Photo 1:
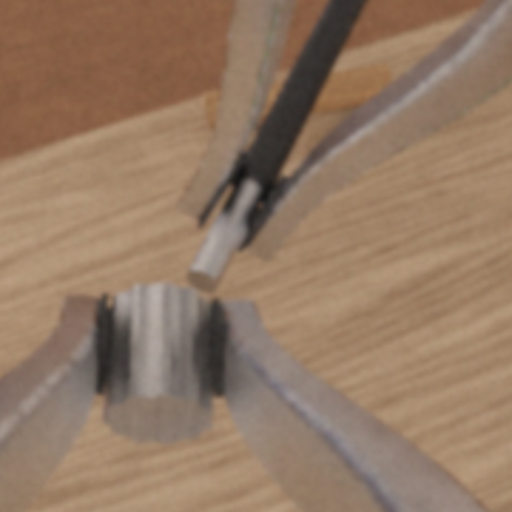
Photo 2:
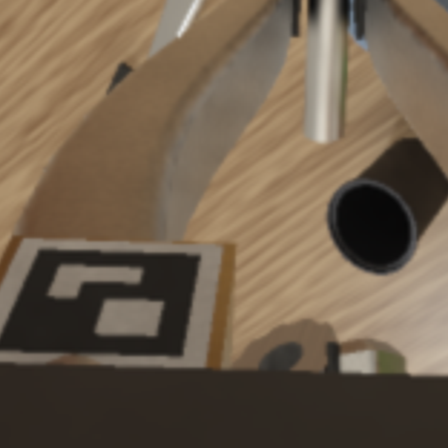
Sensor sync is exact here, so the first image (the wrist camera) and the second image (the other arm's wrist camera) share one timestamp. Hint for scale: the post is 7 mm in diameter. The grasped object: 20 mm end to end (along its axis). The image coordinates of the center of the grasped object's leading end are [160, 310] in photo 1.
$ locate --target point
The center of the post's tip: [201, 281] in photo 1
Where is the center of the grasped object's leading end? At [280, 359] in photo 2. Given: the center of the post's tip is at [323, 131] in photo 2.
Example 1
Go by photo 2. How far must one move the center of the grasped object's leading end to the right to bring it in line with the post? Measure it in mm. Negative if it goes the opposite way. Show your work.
Leading end at [280, 359], post at [323, 131]
Gap along the axis ≈ 25.0 mm
Pushed straight on, it lands at [285, 206]
Its miss has a component of 35.1 px to the left
Scale that way ≈ 6.44 px/mm
Offset = 35.1 / 6.44 = 5.5 mm
=> 5.5
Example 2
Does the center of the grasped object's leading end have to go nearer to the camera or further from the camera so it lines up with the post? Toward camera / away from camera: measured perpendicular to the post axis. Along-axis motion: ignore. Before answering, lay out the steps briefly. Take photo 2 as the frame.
Photo 2: leading end at [280, 359], post at [323, 131]
Photo 1: leading end at [160, 310], post at [201, 281]
Let g be the gap along the axis, d the offset away from photo 2's camera, and s the offset to the right in photo 2
s ≈ -5.5 mm
In photo 2 it looks 32.7 mm out along the axis: 0.89 g - 0.46 d - 0.01 s = 32.7
In photo 1 it looks 7.7 mm out along the axis: 0.83 g + 0.56 d + 0.04 s = 7.7
Solving: g = 24.9 mm, d = -22.8 mm
=> further
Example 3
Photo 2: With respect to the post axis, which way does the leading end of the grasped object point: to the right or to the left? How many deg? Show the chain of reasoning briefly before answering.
Leading end at [280, 359]
10 mm back along its center line: [305, 416]
If it were straight, that would be at [278, 418]
The difference has a component of 26.3 px to the right
At about 6.64 px/mm, that's 26.3 / 6.64 = 4.0 mm
Its back end leans asin(4.0 / 10) = 24° that way, so its leading end points to the left
=> left, 24°
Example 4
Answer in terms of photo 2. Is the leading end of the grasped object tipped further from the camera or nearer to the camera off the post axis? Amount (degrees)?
further, 3°
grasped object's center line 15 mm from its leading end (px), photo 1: [159, 390]
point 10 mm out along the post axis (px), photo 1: [182, 319]
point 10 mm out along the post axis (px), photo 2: [321, 187]
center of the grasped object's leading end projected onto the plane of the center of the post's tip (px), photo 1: [215, 209]
